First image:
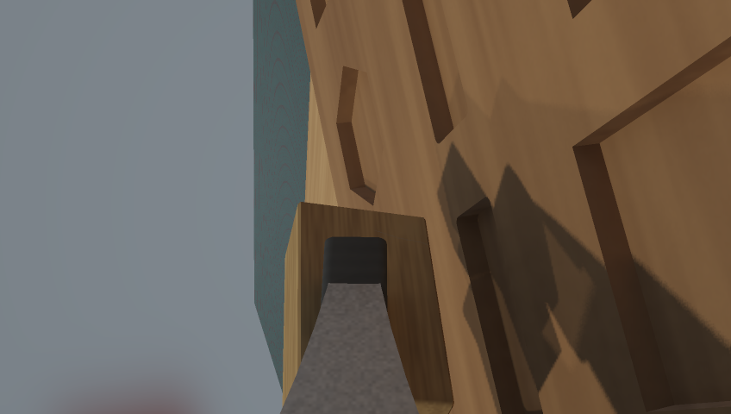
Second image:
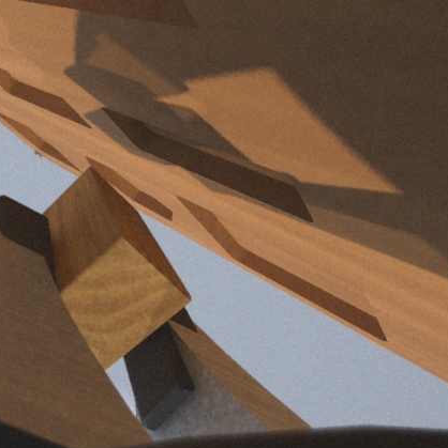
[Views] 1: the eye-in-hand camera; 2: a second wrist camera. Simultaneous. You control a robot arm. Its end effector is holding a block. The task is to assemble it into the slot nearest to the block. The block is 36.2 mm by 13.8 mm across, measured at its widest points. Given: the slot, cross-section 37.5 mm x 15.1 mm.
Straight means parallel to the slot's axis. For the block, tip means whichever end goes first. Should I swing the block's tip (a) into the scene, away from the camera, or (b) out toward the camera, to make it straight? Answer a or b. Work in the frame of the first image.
a
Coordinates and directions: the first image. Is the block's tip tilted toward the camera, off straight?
Yes.
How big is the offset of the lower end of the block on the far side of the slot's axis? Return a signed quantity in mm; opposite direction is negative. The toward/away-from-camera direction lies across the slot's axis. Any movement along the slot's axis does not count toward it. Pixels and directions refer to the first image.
-4.3
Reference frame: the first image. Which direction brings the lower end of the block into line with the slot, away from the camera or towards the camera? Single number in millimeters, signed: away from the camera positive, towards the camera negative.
4.3
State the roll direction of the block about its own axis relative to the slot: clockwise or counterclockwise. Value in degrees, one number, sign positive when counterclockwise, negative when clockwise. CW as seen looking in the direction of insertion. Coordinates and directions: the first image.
30
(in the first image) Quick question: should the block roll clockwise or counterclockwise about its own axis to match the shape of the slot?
Clockwise
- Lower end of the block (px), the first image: [426, 328]
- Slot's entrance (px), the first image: [497, 315]
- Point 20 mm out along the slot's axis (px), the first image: [384, 336]
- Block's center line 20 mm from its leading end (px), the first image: [299, 315]
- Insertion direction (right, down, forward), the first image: [0.95, -0.13, 0.30]
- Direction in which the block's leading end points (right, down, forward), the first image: [0.97, 0.13, 0.20]
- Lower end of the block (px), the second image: [132, 220]
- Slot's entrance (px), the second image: [196, 159]
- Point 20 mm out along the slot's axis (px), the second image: [123, 258]
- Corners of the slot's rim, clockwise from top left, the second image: [99, 105], [290, 176], [315, 224], [137, 148]
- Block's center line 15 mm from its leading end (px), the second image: [66, 281]
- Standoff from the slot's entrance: 14.3 mm
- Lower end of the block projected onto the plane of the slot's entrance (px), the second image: [187, 146]
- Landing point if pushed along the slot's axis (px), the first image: [508, 312]
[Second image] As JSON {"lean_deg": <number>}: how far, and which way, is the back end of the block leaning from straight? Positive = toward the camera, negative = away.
{"lean_deg": -11}
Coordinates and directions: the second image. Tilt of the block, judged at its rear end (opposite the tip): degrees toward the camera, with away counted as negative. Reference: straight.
-11°
